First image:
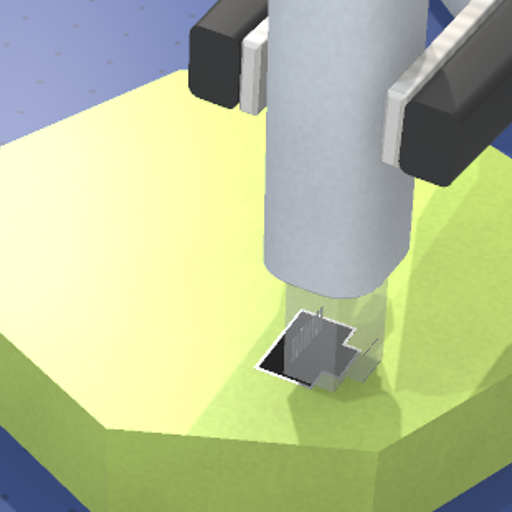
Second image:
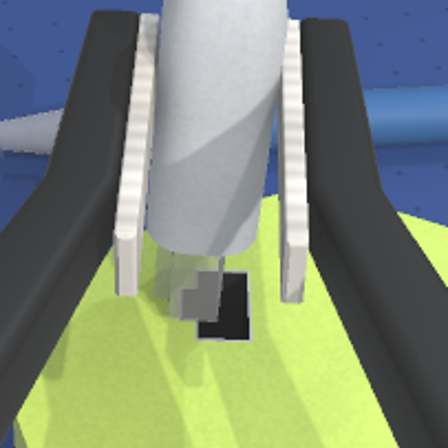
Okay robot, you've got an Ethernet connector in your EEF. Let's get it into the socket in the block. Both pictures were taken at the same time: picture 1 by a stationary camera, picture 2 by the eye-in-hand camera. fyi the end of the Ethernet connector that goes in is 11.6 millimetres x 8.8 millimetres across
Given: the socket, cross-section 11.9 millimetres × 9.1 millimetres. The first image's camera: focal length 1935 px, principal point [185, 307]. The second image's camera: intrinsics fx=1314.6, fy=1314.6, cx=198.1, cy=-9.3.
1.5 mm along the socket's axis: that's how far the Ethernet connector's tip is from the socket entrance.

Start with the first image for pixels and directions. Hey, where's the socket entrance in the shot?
[306, 348]
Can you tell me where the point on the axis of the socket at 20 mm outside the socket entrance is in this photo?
[315, 216]
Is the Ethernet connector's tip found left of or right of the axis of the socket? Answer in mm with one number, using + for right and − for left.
3.1
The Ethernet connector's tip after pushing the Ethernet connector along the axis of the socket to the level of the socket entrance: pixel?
[330, 366]
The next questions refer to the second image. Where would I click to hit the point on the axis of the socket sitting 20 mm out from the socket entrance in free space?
[230, 199]
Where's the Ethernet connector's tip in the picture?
[194, 287]
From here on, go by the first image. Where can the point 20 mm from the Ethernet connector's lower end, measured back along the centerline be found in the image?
[338, 220]
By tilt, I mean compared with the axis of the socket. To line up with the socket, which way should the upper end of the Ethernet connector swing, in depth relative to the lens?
Toward the lens
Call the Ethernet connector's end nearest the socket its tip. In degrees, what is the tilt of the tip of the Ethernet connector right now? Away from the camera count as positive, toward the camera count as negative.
-2°
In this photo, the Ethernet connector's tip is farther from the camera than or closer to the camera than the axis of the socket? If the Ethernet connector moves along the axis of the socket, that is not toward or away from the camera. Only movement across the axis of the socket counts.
closer
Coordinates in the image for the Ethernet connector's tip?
[331, 357]
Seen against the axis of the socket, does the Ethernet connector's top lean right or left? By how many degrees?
1° left
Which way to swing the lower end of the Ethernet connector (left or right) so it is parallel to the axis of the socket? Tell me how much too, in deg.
1° left
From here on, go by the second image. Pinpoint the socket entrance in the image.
[223, 304]
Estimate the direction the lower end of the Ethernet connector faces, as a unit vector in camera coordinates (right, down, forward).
[-0.08, 0.80, 0.60]
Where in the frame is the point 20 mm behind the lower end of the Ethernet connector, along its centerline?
[205, 184]
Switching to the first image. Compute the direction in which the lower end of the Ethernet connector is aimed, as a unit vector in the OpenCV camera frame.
[0.01, 0.79, 0.61]
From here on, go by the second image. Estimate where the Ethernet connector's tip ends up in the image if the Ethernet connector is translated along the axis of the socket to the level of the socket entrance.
[193, 295]
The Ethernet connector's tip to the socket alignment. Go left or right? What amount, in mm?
4.1 mm right
